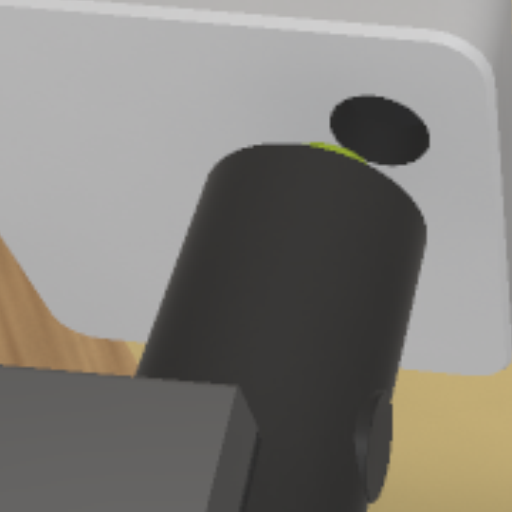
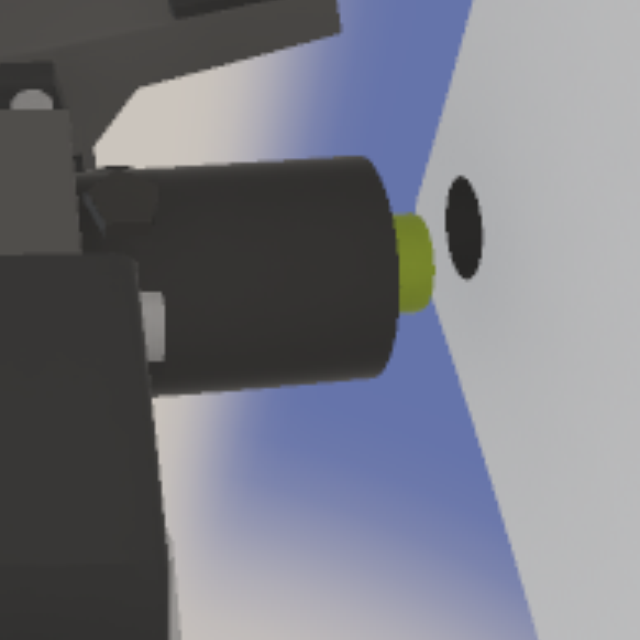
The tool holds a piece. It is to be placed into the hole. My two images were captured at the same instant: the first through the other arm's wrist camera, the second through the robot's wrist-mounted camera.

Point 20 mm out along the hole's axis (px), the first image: [335, 292]
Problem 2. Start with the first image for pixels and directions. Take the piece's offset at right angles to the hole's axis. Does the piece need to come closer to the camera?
Yes.
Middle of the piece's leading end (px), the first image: [329, 173]
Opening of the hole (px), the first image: [379, 131]
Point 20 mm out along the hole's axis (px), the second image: [272, 245]
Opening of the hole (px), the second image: [463, 228]
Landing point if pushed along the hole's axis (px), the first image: [343, 129]
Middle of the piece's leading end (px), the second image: [418, 262]
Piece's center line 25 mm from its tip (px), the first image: [266, 392]
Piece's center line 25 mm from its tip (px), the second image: [167, 281]
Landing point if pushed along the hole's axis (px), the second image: [474, 256]
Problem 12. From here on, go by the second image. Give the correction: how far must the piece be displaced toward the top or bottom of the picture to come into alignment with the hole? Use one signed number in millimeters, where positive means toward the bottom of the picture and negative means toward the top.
-3 mm
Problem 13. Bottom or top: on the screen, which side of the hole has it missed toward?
bottom
